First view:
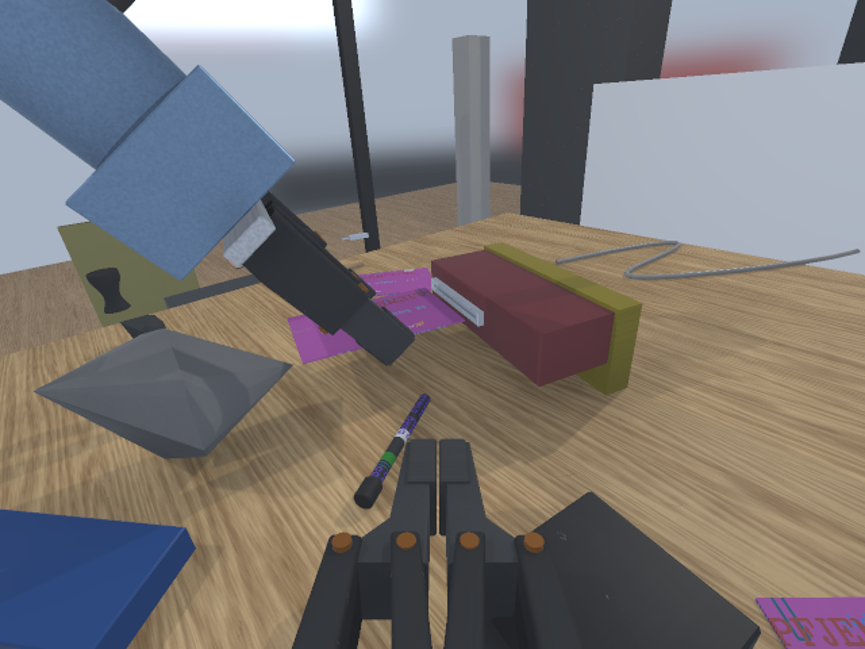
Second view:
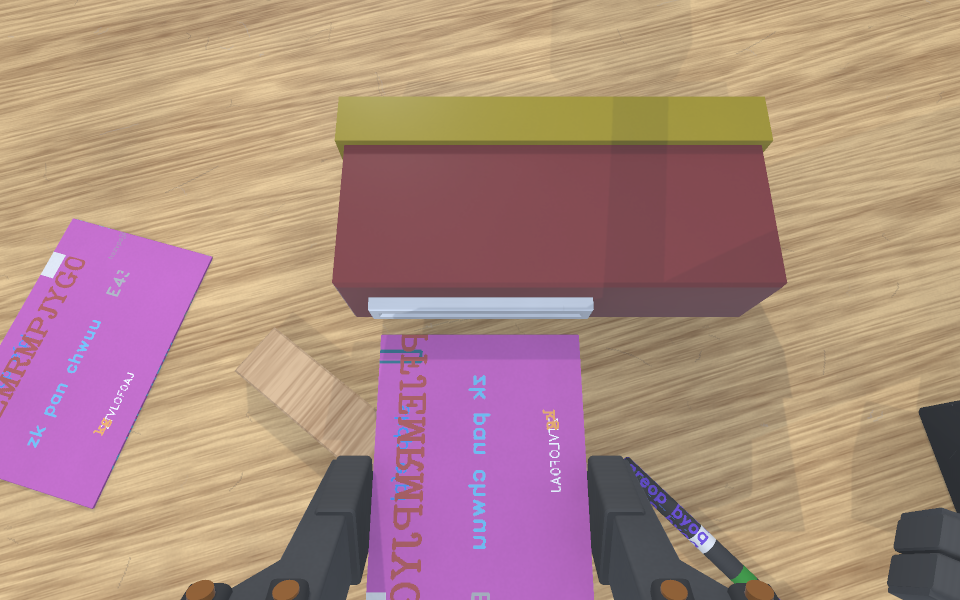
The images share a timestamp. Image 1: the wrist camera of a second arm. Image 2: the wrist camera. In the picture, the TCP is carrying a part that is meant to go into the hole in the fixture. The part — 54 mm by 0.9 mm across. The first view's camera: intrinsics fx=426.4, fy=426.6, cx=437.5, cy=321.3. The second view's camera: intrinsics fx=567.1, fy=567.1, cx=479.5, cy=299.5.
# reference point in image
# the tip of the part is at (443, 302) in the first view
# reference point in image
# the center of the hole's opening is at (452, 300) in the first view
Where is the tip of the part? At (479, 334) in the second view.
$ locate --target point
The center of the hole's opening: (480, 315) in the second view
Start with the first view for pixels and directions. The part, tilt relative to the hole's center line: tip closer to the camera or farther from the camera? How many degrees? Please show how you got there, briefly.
If it were straight, the part would be seen about 68° from end-on
It's seen about 68° from end-on
Its back end leans 68 - 68 = 0°
Final answer: 0 degrees
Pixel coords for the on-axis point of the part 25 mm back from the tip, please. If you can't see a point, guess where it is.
(403, 312)
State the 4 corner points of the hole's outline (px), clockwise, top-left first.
(433, 284), (474, 316), (474, 319), (433, 287)
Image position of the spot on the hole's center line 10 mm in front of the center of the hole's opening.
(436, 304)
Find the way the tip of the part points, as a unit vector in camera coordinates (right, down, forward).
[0.90, -0.23, 0.36]
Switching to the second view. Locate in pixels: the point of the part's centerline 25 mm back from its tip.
(479, 427)
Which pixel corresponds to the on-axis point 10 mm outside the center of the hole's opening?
(480, 350)
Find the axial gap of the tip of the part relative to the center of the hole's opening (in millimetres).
5.5
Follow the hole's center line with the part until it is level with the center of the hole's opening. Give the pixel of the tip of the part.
(479, 315)
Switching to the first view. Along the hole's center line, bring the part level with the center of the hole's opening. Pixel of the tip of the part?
(451, 300)
